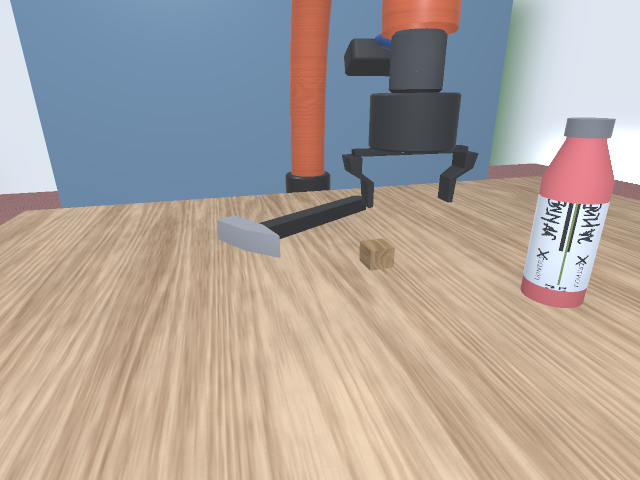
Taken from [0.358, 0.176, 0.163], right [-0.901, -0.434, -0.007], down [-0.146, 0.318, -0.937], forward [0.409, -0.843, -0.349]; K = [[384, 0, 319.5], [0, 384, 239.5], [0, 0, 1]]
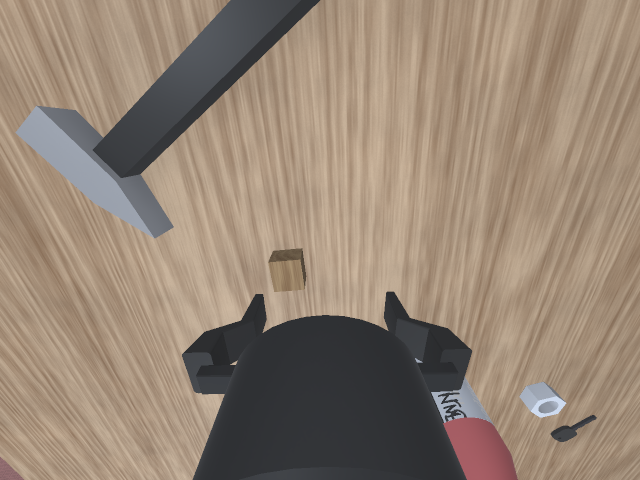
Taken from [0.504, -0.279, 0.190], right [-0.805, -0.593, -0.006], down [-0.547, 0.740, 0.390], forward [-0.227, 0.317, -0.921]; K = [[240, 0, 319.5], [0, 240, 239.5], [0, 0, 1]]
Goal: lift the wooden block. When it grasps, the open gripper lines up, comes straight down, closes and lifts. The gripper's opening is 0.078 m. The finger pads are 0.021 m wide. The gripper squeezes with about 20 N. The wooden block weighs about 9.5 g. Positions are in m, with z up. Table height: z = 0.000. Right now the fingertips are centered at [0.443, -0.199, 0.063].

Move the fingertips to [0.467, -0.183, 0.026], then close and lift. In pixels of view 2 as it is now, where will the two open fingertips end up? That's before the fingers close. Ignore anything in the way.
[238, 275] and [336, 273]

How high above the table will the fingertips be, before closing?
0.026 m

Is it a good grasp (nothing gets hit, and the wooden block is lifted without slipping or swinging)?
No.

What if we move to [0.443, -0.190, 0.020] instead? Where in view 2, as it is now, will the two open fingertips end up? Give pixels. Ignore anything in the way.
[270, 280] and [365, 278]

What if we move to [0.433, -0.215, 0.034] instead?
[295, 274] and [399, 272]

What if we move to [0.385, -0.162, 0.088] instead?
[302, 410] and [421, 409]
